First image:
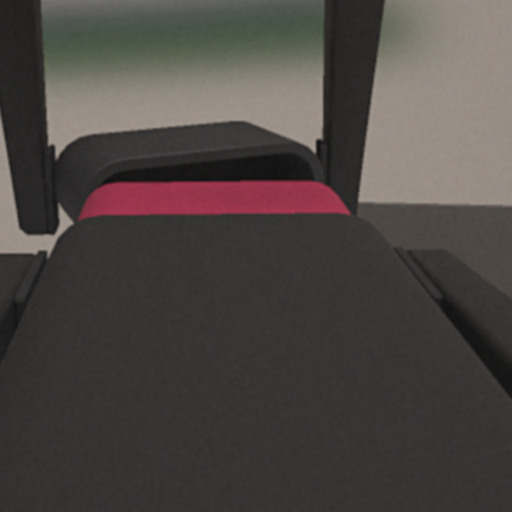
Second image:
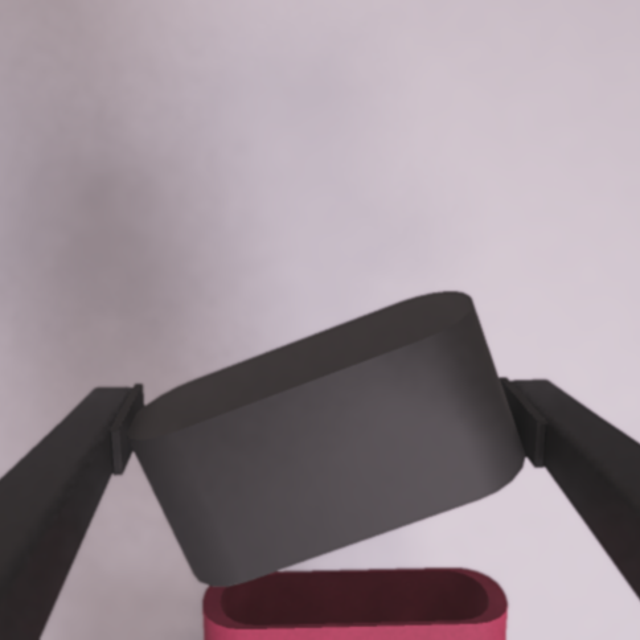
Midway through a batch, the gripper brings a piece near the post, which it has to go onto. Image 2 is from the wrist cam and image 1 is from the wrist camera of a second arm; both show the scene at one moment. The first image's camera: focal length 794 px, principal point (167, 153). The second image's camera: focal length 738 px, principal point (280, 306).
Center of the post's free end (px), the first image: (212, 220)
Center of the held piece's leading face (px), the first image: (208, 197)
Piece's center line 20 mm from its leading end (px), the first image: (171, 173)
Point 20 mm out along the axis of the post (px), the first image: (207, 189)
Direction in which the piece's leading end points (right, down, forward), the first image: [0.34, 0.21, -0.92]
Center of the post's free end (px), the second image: (353, 596)
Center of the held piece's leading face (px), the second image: (354, 506)
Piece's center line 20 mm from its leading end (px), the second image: (303, 382)
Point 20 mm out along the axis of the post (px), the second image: (354, 471)
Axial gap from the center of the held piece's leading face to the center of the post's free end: 1.4 cm
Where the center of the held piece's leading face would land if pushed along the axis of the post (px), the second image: (353, 595)
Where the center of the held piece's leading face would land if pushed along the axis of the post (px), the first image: (212, 221)
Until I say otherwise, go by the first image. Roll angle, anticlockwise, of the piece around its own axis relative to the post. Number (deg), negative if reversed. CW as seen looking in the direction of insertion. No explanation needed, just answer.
-1
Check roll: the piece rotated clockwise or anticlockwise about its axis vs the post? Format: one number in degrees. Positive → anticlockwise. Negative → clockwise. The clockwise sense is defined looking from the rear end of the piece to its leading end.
-1
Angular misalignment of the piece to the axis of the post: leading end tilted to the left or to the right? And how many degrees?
Right, 20 deg
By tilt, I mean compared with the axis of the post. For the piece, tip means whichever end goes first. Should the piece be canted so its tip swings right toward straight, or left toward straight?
Left
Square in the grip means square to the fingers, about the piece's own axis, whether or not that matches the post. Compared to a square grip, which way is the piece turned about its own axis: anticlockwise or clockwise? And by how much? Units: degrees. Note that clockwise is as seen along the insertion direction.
0 deg
